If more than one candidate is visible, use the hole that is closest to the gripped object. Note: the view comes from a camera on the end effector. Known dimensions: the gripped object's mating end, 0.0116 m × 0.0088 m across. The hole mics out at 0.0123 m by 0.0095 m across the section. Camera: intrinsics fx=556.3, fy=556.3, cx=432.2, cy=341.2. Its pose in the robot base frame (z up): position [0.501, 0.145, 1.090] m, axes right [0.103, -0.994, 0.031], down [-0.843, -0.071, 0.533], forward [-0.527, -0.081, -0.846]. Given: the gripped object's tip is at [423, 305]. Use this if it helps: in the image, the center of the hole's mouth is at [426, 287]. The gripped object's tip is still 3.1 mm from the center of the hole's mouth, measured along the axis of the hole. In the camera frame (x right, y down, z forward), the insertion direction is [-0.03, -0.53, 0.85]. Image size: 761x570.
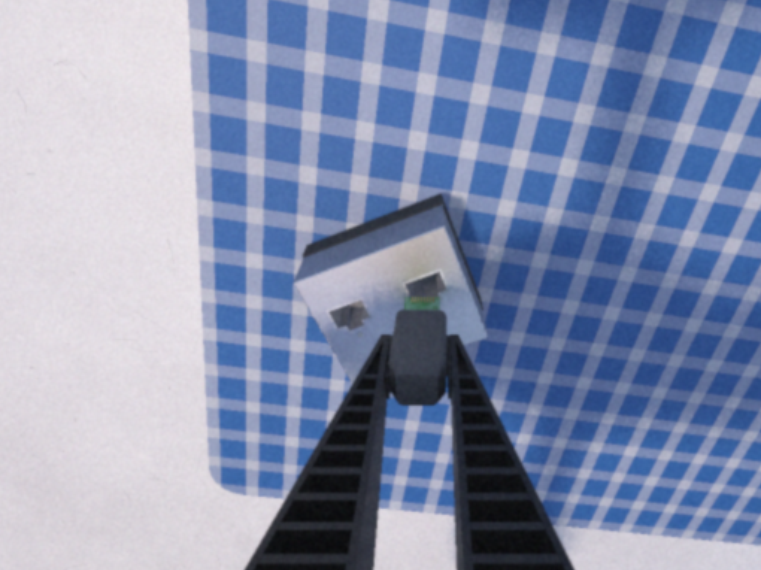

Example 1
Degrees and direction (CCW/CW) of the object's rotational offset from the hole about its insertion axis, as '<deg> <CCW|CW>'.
21 CW
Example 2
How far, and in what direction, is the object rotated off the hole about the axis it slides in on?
21 degrees clockwise
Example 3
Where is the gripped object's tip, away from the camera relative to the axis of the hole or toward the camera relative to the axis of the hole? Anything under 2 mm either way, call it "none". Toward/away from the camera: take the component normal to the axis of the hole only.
away
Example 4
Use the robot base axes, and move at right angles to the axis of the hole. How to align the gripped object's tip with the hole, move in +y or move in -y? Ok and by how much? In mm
-y, 0.6 mm
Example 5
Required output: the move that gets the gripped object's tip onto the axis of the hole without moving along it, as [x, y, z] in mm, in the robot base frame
[5.3, -0.6, 0.0]
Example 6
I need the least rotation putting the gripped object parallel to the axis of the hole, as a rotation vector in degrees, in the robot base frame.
[3, 2, 0]
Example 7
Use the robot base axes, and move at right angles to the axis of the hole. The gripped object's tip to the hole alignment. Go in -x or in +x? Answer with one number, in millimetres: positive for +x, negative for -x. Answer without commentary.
+5.3
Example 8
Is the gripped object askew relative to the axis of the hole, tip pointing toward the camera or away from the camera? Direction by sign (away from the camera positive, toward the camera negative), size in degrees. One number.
-1
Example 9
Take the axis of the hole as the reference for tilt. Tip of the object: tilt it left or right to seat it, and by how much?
Left by 3°
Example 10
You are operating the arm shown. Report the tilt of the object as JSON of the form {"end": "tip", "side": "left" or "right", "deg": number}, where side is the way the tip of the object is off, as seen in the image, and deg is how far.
{"end": "tip", "side": "right", "deg": 3}
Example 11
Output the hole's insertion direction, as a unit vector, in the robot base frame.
[0.00, 0.00, -1.00]
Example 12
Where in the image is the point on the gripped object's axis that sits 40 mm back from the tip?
[418, 377]
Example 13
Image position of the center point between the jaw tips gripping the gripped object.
[420, 344]
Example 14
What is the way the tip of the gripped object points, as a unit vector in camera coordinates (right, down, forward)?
[0.02, -0.55, 0.83]
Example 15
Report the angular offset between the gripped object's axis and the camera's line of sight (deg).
30 deg
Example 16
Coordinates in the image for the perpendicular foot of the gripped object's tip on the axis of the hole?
[426, 291]
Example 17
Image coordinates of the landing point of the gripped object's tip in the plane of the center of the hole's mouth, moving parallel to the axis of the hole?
[422, 300]
